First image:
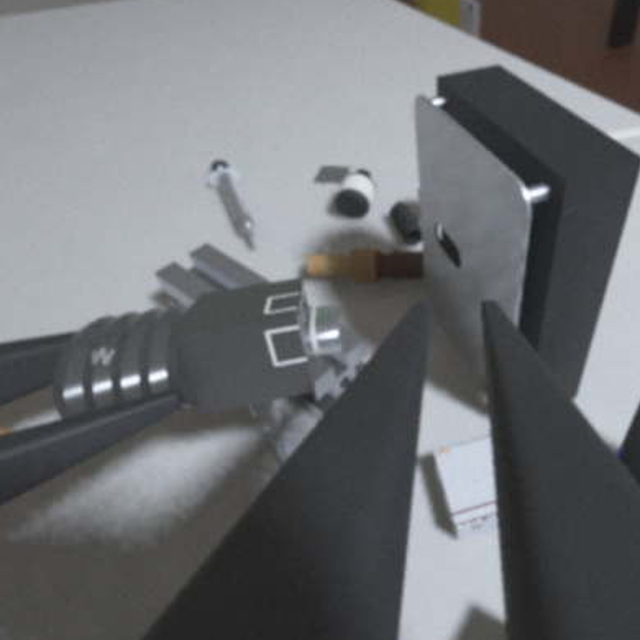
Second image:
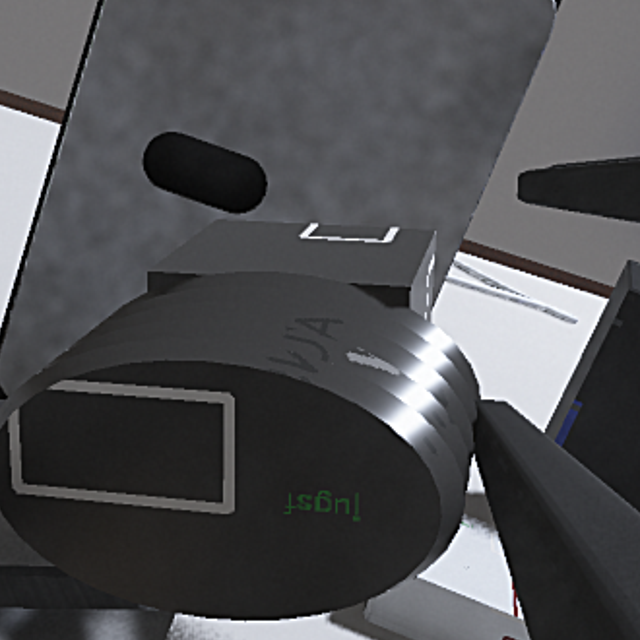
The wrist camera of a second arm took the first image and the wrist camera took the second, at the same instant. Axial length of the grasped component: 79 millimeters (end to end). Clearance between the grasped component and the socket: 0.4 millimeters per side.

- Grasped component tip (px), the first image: x=338, y=326
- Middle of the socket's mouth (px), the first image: x=447, y=245
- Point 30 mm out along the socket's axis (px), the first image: x=379, y=266
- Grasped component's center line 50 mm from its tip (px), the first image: x=188, y=353
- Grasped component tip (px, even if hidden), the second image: x=333, y=301
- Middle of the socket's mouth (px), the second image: x=205, y=173
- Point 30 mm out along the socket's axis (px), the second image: x=199, y=212
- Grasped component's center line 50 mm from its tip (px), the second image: x=267, y=401
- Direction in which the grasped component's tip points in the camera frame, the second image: [0.22, -0.31, 0.93]
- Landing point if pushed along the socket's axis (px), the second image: x=317, y=213
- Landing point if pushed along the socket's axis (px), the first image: x=474, y=279

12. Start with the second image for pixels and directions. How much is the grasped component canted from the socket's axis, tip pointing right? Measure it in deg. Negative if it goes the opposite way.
+13

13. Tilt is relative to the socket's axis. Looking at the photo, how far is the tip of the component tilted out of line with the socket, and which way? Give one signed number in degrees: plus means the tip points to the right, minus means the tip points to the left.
13°

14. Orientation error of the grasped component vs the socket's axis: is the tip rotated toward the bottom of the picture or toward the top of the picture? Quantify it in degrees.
Down, 4°

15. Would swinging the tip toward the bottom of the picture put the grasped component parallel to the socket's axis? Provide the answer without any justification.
No

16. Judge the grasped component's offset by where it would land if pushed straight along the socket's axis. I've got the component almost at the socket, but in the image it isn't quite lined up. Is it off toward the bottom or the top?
bottom

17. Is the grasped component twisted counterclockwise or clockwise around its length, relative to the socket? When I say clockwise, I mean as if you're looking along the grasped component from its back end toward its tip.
Counterclockwise

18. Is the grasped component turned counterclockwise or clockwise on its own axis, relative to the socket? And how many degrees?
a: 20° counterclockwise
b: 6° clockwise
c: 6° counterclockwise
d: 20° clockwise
a
